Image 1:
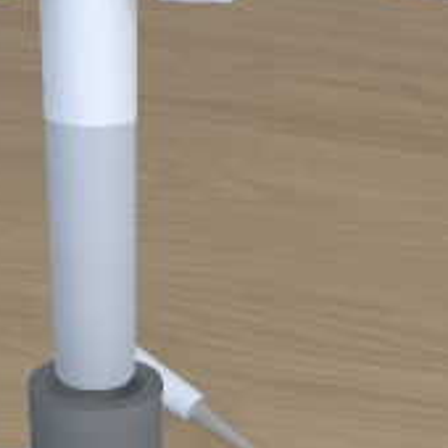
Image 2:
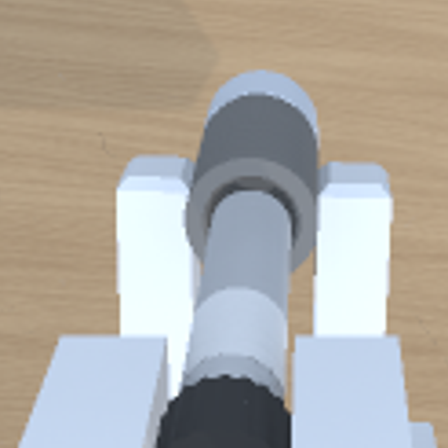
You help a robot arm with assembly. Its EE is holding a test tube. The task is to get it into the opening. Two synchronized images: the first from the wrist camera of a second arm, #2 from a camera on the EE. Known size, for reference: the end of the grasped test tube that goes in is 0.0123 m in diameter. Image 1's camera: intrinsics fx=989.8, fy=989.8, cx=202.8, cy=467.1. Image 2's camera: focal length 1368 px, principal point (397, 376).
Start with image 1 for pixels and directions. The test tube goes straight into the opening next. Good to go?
Yes. It's lined up and straight, so guide it straight in.
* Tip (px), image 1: (95, 375)
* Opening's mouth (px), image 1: (95, 381)
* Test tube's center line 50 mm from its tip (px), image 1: (88, 20)
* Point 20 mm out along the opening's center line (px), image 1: (93, 254)
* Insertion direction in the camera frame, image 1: [-0.04, 0.87, 0.49]
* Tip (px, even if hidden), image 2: (251, 226)
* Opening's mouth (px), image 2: (251, 222)
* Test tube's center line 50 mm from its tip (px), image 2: (234, 374)
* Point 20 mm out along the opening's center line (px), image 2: (245, 273)
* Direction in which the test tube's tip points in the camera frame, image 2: [-0.05, -0.46, 0.89]
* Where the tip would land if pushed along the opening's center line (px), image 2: (251, 223)
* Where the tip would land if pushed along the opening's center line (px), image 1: (95, 381)
